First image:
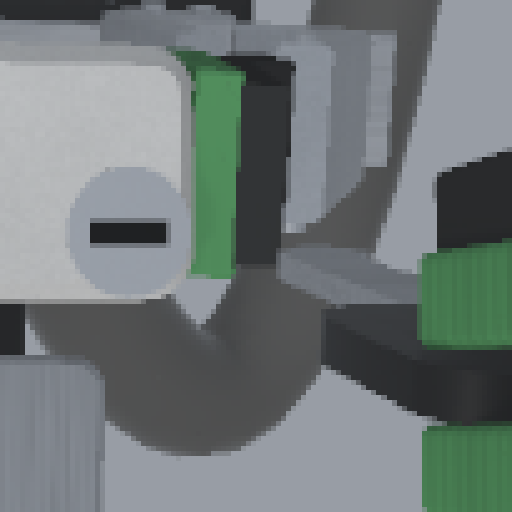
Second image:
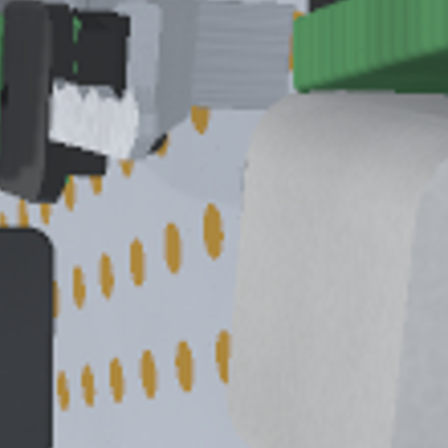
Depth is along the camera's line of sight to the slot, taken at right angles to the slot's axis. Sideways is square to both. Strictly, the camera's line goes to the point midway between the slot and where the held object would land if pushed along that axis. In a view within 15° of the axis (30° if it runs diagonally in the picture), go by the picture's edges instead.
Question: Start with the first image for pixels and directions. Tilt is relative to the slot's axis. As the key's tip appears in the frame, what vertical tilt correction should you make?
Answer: Tip tilted down

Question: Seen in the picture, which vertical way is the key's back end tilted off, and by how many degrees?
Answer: Down, 7°

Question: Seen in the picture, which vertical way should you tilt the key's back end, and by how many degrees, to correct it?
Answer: Up, 7°

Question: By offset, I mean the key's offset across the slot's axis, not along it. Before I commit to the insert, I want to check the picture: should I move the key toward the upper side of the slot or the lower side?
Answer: Move it toward the upper side in the picture.

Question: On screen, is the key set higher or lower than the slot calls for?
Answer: lower

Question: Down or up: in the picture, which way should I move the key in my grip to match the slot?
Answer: up
